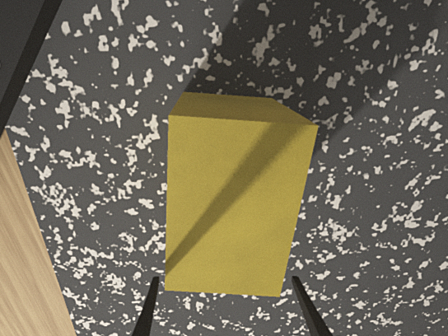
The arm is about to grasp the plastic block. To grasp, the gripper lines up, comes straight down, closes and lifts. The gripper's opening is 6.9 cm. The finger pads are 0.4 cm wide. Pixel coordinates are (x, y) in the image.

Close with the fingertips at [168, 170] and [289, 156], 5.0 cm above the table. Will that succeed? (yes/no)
yes
